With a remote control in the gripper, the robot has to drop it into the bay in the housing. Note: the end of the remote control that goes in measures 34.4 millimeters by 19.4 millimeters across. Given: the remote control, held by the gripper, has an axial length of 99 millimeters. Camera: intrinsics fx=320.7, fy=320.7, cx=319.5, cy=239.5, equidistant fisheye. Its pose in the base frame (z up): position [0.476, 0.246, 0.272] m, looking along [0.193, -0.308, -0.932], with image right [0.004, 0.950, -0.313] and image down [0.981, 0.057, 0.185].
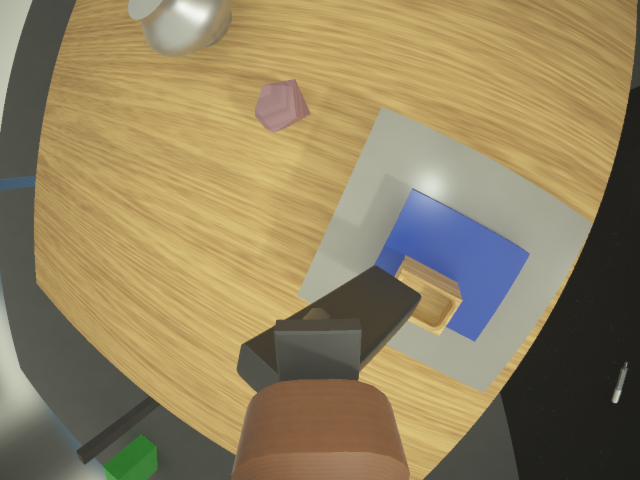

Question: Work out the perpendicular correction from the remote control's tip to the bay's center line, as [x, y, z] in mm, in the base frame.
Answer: [15.5, 18.7, 0.0]

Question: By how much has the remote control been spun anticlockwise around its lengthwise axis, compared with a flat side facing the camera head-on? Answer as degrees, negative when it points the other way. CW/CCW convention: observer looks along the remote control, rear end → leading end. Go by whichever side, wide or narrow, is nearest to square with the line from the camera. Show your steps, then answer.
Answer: Across its leading end, its midline runs from [367, 276] to [415, 308]
Square to the camera, that would run from [372, 269] to [410, 314]
So it's rolled about 18° anticlockwise
So: 18

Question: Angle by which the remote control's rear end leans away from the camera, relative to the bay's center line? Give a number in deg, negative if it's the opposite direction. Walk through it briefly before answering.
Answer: Leading end at [391, 292]
30 mm back along its center line: [366, 313]
If it were straight, that would be at [384, 312]
The difference has a component of 4.9 px further from the camera
At about 1.82 px/mm, that's 4.9 / 1.82 = 2.7 mm
Its rear end leans asin(2.7 / 30) = 5° that way, so its leading end points nearer to the camera
So: 5

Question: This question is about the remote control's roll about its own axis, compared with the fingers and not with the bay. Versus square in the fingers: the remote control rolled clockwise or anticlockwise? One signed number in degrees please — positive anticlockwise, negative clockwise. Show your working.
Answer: Across its leading end, its midline runs from [367, 276] to [415, 308]
Square in the fingers, that would run from [365, 285] to [418, 298]
So it's rolled about 22° clockwise
So: -22

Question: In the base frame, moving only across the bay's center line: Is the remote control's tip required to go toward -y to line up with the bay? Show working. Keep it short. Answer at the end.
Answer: Move to the right ≈ 19.8 mm, along [0.07, 1.00, 0.00]
Move further from the camera ≈ 14.1 mm, along [1.00, -0.07, 0.00]
y: 19.8 × 1.0 + 14.1 × -0.07 = 18.8 mm
So: no

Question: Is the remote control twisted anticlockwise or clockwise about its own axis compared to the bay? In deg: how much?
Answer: anticlockwise, 1 deg

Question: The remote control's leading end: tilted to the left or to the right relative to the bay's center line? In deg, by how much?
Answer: right, 18 deg

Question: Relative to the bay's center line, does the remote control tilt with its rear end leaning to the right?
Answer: no

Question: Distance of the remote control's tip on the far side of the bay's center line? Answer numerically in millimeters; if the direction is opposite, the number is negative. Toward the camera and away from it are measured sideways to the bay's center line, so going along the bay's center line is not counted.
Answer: -14.1

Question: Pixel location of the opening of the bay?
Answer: [421, 304]

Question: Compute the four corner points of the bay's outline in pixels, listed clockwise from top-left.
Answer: [404, 275], [455, 302], [437, 331], [387, 305]

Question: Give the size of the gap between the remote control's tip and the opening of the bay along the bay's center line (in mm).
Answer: 23.9 mm

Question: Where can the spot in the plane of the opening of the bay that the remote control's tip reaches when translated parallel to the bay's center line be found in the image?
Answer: [395, 279]
